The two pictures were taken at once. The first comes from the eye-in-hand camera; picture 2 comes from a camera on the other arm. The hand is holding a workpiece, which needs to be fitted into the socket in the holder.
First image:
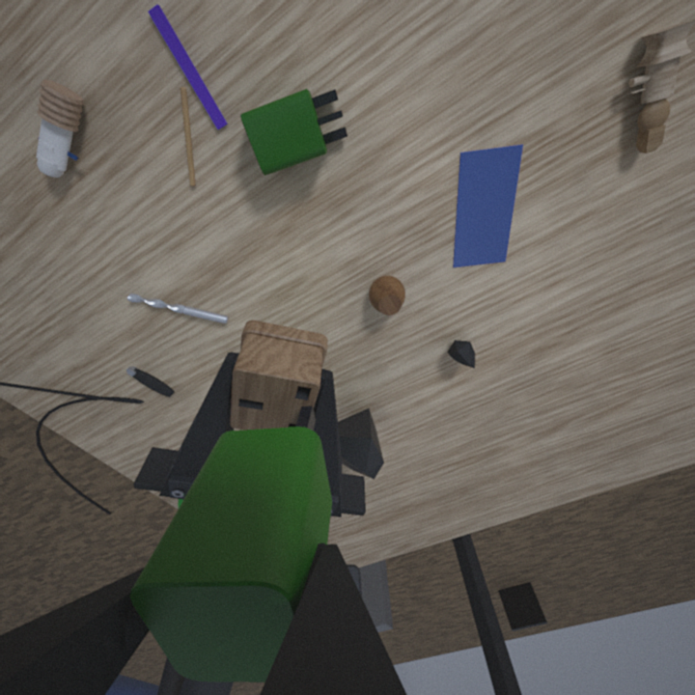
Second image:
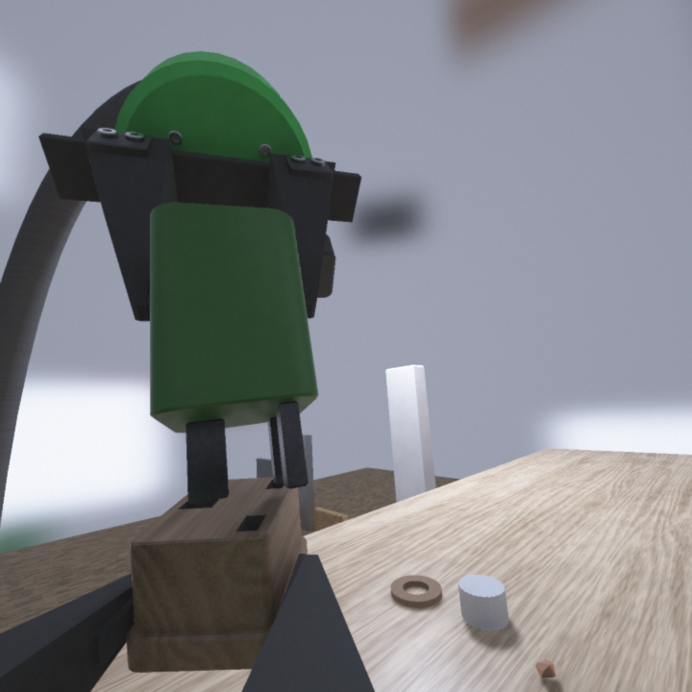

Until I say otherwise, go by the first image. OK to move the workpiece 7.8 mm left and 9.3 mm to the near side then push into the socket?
Not yet. Swing the workpiece's back end 6° right and 16° to the far side, pivoting on its tip. Roll it 22° clockwise, as seen from its back end. Then make that move, and push it straight in.
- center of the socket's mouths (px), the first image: [272, 407]
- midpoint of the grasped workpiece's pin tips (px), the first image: [288, 438]
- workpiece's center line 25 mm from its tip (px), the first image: [271, 493]
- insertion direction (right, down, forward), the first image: [0.01, -0.67, 0.74]
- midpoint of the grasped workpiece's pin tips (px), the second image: [245, 493]
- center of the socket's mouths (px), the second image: [228, 502]
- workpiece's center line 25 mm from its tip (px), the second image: [237, 383]
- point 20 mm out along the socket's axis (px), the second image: [223, 422]
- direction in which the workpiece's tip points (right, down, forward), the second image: [0.17, 0.94, -0.29]
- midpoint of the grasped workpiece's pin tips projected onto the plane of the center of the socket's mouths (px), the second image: [247, 519]
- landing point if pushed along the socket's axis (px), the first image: [290, 425]
